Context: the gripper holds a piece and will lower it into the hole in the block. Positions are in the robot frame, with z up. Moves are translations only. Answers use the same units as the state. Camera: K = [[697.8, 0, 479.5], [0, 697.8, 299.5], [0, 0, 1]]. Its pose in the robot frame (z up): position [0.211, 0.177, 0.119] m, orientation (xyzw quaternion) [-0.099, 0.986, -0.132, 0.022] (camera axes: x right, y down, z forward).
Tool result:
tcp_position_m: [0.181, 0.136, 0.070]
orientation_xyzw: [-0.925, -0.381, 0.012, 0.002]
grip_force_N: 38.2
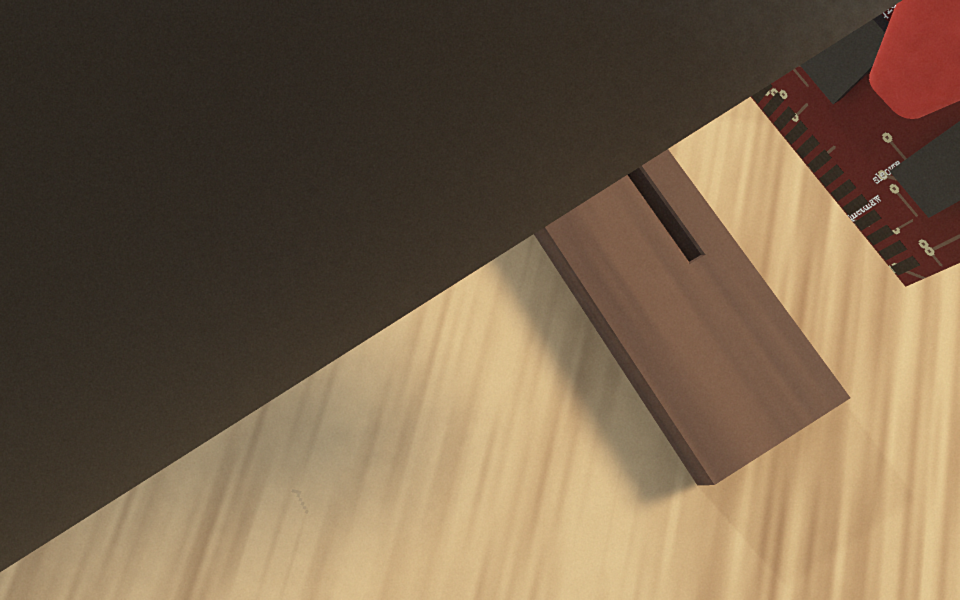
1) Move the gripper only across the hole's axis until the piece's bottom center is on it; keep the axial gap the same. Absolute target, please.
[0.195, 0.122, 0.070]
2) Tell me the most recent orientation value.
[-0.925, -0.381, 0.012, 0.002]
